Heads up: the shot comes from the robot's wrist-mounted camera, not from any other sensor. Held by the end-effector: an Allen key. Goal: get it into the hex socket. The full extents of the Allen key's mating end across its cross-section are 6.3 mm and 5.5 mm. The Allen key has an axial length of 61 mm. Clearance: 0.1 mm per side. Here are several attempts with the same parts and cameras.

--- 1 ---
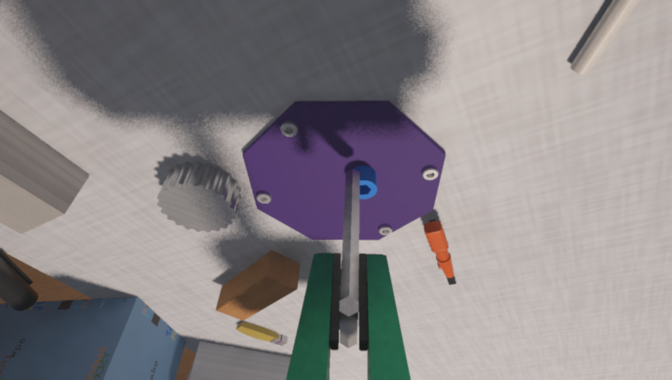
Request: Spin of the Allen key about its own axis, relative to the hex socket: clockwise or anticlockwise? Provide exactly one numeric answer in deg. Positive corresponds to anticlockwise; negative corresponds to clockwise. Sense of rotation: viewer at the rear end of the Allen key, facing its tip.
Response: 22
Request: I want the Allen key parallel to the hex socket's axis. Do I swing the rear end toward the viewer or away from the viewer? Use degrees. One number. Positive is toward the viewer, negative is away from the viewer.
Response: 0
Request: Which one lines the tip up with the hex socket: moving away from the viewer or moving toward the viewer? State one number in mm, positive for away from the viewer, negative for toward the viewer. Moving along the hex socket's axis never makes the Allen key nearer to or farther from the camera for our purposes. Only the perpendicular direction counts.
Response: 9.6

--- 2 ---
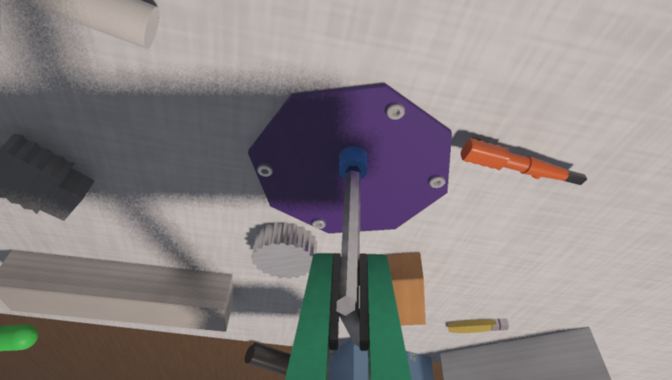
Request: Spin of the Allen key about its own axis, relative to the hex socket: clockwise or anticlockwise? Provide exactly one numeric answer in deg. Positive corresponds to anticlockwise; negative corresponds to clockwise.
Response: -16
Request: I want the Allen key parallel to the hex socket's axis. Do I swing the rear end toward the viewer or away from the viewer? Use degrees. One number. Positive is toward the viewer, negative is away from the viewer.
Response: -1
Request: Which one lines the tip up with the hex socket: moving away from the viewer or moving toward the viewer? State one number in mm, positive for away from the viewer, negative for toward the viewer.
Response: 0.1

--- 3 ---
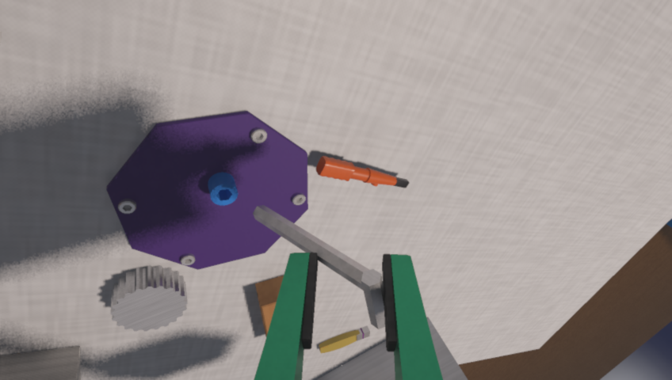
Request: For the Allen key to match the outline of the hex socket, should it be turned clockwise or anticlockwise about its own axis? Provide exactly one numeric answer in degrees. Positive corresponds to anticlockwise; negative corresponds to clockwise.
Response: 12
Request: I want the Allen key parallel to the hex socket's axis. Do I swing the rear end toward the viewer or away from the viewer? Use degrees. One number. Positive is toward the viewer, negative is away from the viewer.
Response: -7
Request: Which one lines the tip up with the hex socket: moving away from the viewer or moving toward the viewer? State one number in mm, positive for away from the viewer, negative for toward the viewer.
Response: 3.0
